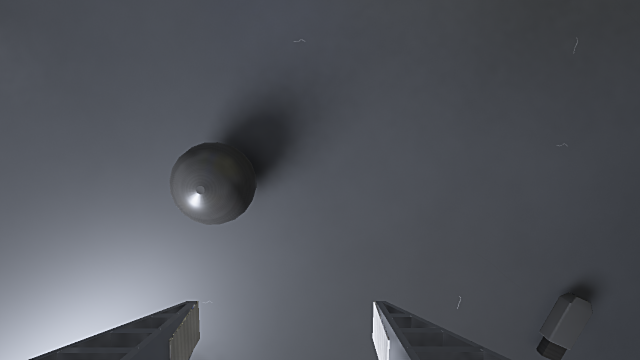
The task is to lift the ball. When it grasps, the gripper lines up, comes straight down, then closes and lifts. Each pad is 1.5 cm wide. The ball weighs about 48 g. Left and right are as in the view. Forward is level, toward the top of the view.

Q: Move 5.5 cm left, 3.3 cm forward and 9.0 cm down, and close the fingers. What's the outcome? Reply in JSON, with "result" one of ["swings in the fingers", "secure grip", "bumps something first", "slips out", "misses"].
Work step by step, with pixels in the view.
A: Open fingertips: [159, 193] and [263, 194]
Their height above the table: 3.2 cm
Way in: clear.
The fingers overlap it by 2.1 cm from their tips.
Width at the pads: 5.1 cm
Once gripped, the pads press on it about 10° from head-on.
Weight: about 48 g
Center of mass: [214, 183], 0.6 cm horizontally from the middle of where it's gripped
The pads can hold that.
Answer: {"result": "secure grip"}

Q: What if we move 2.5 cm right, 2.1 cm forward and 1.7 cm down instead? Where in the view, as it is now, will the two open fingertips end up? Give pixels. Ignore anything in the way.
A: [270, 251] and [425, 252]

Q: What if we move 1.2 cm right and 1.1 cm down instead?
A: [238, 304] and [397, 304]

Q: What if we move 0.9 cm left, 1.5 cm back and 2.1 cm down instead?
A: [198, 324] and [345, 323]
